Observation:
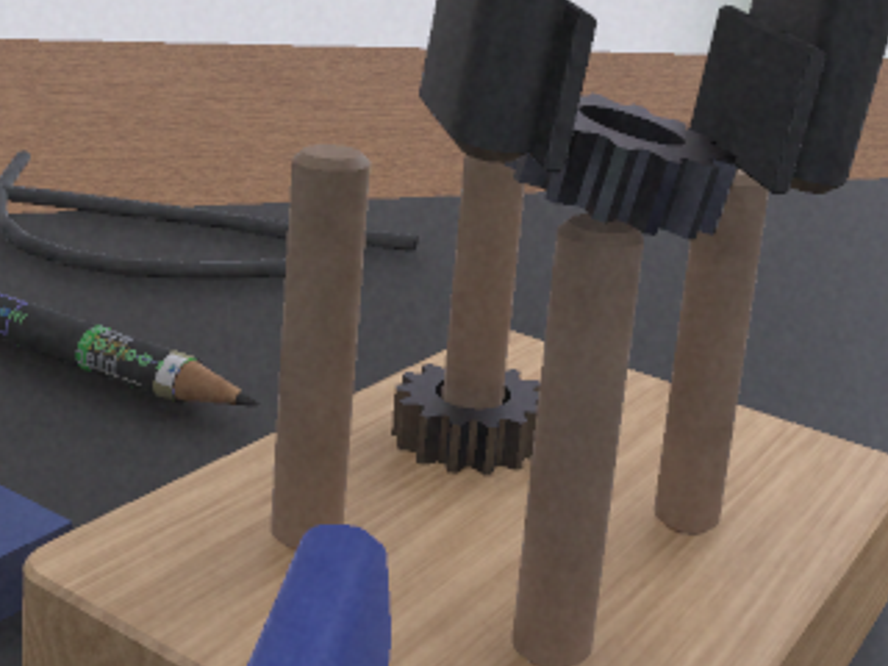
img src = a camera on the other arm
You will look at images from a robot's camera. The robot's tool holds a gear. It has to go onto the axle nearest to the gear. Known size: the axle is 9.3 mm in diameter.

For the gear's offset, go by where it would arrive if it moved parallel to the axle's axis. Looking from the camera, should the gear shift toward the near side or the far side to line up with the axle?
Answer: Near side

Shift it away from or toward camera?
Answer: Toward

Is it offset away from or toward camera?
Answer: Away

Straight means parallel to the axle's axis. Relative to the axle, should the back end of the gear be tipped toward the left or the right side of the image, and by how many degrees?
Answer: Toward the left side, 11 degrees

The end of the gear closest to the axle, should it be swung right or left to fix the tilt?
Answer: It should be swung right.

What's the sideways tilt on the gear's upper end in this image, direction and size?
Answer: Right, 11°
